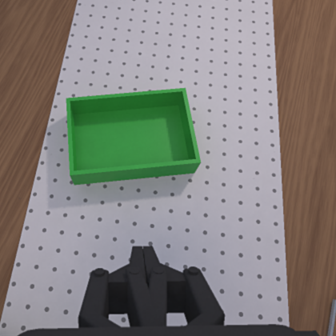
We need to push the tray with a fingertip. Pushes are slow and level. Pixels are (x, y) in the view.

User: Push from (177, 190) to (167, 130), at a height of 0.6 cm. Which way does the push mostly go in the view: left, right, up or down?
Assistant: up

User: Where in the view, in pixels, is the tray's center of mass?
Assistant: (130, 137)

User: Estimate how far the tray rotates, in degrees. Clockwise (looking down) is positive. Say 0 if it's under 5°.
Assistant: -33
